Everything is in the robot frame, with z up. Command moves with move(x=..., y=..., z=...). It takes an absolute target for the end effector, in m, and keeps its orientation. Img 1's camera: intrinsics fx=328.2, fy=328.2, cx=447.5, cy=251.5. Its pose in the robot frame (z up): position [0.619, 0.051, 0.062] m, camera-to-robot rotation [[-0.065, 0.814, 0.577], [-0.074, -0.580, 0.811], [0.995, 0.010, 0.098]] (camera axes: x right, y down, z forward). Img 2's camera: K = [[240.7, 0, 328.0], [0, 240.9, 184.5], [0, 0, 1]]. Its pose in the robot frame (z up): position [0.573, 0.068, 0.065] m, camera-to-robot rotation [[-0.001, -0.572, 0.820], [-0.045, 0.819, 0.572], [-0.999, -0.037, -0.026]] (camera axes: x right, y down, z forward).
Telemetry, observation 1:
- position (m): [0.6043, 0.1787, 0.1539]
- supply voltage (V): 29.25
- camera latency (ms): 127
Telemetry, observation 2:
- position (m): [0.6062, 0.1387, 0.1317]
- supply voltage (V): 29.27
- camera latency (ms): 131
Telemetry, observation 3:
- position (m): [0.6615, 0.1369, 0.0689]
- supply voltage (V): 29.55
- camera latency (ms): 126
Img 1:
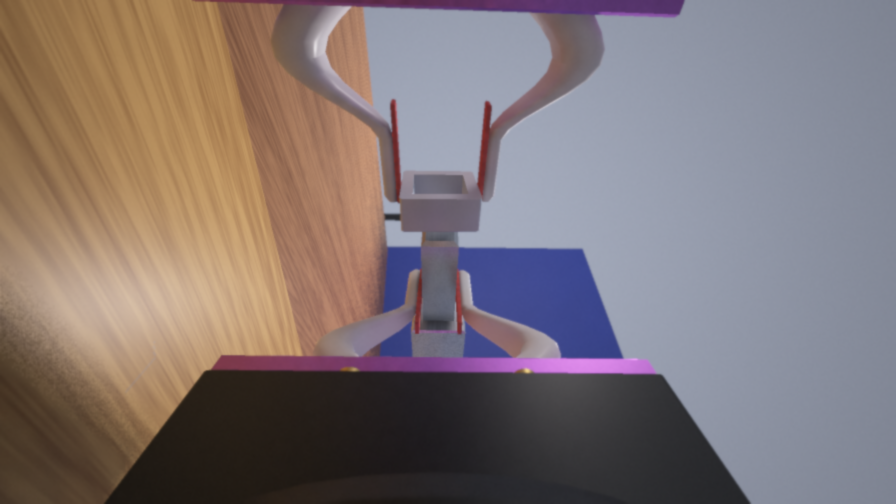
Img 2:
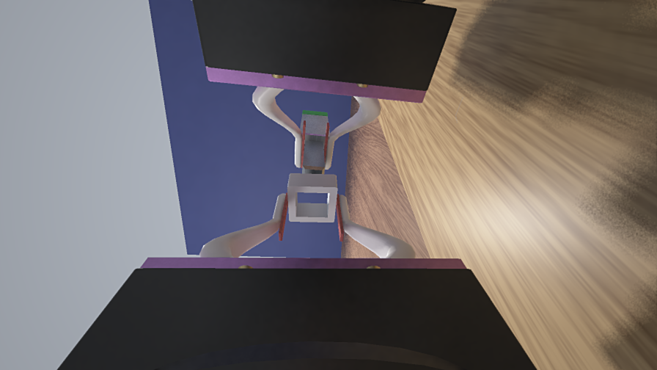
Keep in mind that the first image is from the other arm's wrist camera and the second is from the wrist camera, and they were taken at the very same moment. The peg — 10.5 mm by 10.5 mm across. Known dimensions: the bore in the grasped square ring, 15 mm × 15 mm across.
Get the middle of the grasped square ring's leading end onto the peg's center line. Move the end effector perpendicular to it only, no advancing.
move(x=0.6619, y=0.1295, z=0.0689)

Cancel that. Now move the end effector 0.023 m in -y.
move(x=0.6615, y=0.1139, z=0.0689)

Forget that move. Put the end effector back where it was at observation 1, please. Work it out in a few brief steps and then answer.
Now at [0.6615, 0.1369, 0.0689]
Move by [-0.0572, 0.0418, 0.0850]
x: 0.6615 - 0.0572 = 0.6043
y: 0.1369 + 0.0418 = 0.1787
z: 0.0689 + 0.0850 = 0.1539
Final answer: move(x=0.6043, y=0.1787, z=0.1539)
